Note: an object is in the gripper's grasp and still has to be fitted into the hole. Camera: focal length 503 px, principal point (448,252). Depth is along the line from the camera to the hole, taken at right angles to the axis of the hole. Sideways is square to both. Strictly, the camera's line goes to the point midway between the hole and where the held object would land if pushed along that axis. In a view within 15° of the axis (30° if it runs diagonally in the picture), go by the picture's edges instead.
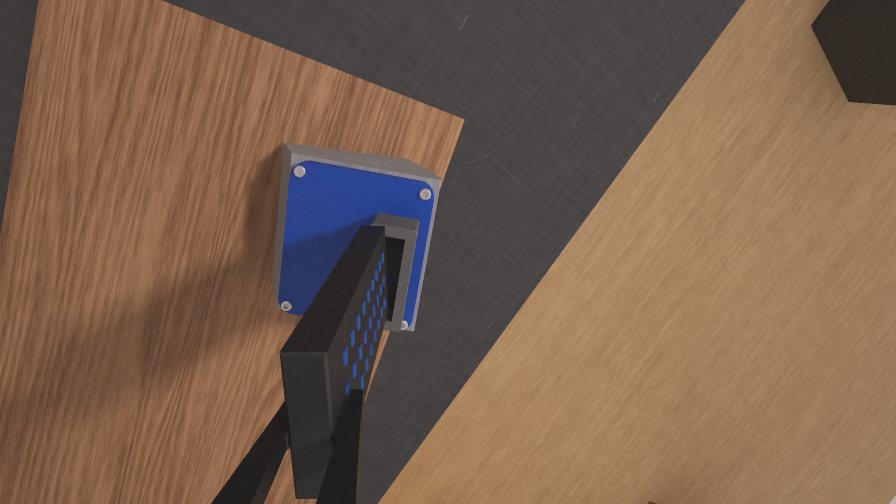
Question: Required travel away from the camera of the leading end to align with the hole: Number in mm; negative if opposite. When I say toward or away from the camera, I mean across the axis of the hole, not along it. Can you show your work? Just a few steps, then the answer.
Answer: Leading end at (374,268), hole at (385,279)
Gap along the axis ≈ 2.3 mm
Pushed straight in, it lands at (375,267)
Its miss has a component of 8.3 px closer to the camera
Scale that way ≈ 1.78 px/mm
Offset = 8.3 / 1.78 = 4.7 mm
Answer: 4.7
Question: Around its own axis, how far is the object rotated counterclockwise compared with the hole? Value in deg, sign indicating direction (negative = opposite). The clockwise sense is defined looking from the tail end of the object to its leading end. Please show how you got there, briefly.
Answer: Across its leading end, its midline runs from (364,268) to (385,268)
Matched to the hole, that would run from (364,267) to (385,270)
So it's rolled about 10° counterclockwise
Answer: 10
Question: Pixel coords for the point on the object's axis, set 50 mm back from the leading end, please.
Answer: (359,307)
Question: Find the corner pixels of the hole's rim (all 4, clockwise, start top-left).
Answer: (380,235), (405,239), (391,322), (367,318)
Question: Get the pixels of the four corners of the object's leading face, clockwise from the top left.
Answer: (362,227), (383,227), (386,308), (366,308)
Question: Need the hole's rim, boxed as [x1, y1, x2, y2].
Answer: [367, 235, 405, 322]
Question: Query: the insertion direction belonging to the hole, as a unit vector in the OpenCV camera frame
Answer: [-0.01, -0.29, 0.96]
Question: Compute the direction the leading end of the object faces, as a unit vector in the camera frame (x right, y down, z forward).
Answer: [-0.01, -0.29, 0.96]
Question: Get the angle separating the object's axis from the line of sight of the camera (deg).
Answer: 21°
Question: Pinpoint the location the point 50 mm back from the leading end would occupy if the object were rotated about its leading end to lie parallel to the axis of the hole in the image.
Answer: (359,307)
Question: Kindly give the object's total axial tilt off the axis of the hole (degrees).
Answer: 0°
